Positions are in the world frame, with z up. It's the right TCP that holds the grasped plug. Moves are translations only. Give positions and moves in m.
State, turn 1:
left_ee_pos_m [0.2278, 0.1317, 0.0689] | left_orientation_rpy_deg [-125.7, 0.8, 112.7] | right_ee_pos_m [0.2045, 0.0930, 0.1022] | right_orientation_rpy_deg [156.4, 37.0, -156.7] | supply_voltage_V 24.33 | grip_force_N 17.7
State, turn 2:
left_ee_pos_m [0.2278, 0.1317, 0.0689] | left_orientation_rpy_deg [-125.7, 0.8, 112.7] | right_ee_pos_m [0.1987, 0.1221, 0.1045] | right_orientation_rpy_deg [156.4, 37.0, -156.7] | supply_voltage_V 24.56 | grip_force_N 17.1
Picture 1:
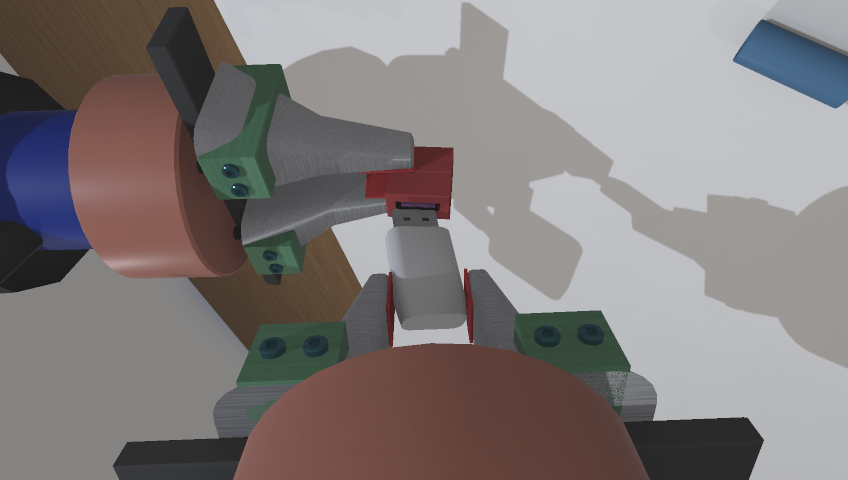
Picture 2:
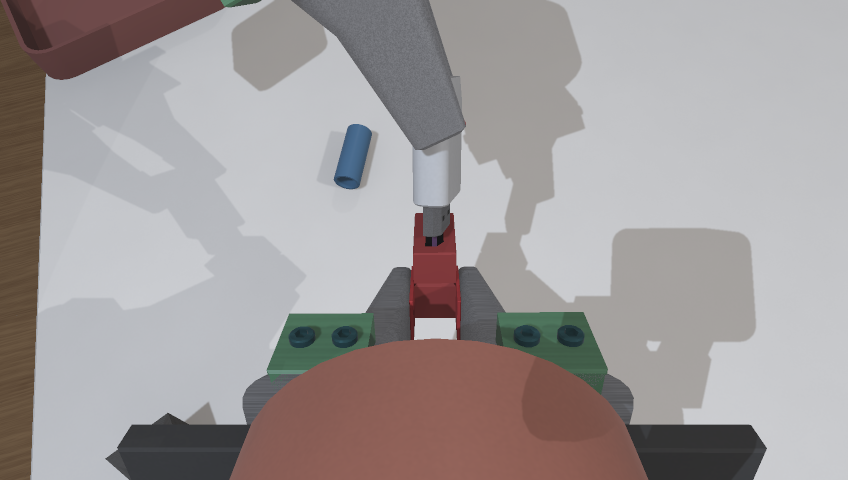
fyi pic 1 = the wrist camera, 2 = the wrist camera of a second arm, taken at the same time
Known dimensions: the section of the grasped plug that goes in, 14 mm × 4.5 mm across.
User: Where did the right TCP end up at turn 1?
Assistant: [0.2045, 0.0930, 0.1022]
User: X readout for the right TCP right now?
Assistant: 0.1987 m
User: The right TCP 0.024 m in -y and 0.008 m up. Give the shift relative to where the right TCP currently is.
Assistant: [0.0000, -0.0240, 0.0080]
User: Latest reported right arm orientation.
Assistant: [156.4, 37.0, -156.7]
